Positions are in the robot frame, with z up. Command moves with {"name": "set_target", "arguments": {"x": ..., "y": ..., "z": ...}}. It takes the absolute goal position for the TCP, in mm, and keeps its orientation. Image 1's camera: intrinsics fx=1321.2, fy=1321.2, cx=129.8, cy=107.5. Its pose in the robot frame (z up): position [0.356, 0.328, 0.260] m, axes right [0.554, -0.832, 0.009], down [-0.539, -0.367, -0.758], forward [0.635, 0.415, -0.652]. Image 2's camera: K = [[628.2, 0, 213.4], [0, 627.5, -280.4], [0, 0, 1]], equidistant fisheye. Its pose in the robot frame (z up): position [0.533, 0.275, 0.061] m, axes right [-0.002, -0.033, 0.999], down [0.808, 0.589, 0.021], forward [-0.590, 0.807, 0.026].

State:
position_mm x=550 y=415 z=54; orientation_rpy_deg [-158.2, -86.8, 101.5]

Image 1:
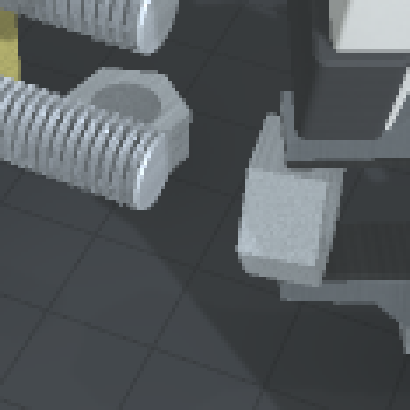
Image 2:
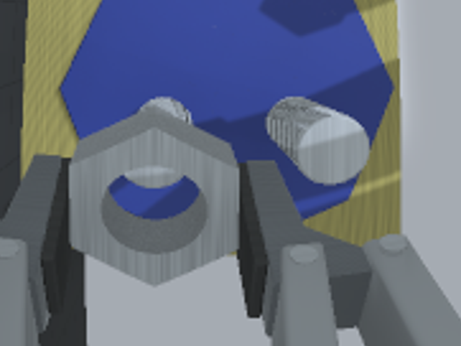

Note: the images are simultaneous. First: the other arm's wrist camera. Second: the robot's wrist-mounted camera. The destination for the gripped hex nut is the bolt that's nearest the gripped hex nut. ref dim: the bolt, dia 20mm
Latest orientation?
[-158.2, -86.8, 101.5]
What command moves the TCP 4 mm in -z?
{"name": "set_target", "arguments": {"x": 550, "y": 415, "z": 50}}
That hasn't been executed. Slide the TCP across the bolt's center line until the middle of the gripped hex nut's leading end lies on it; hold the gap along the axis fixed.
{"name": "set_target", "arguments": {"x": 548, "y": 415, "z": 52}}
